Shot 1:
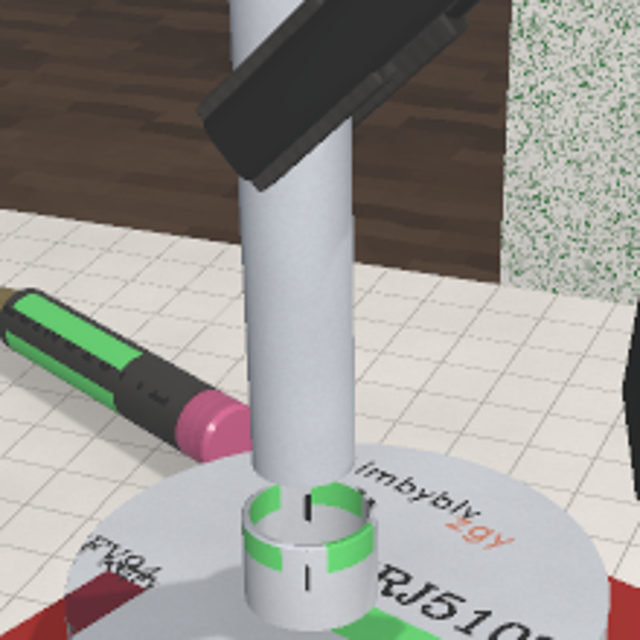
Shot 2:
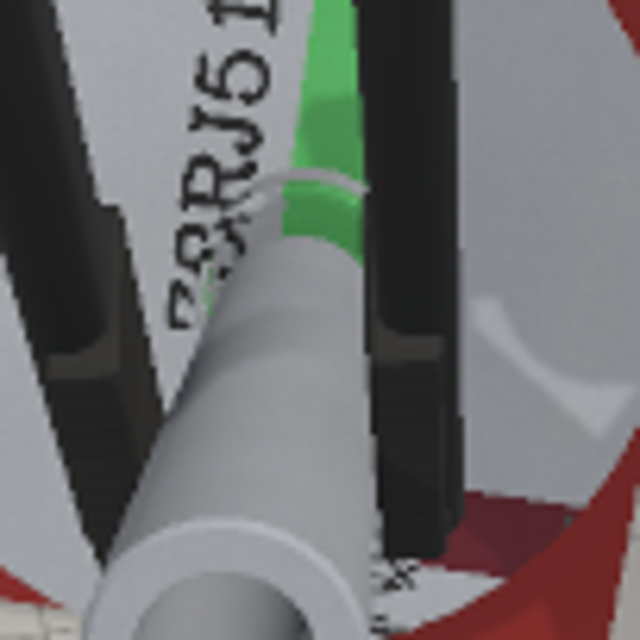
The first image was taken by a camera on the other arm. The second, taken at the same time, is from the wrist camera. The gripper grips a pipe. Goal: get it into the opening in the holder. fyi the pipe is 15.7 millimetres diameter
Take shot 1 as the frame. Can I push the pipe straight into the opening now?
Yes. It's lined up and straight, so push it straight in.
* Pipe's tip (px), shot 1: [303, 460]
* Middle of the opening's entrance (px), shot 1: [309, 510]
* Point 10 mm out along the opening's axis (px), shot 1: [308, 454]
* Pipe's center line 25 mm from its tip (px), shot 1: [299, 310]
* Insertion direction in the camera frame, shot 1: [0.03, 0.82, 0.57]
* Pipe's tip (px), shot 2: [297, 319]
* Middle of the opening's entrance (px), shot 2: [301, 295]
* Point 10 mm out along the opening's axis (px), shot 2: [296, 313]
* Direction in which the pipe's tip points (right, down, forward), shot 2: [0.04, -0.31, 0.95]
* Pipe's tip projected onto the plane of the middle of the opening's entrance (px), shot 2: [301, 303]
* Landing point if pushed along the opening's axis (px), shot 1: [304, 509]
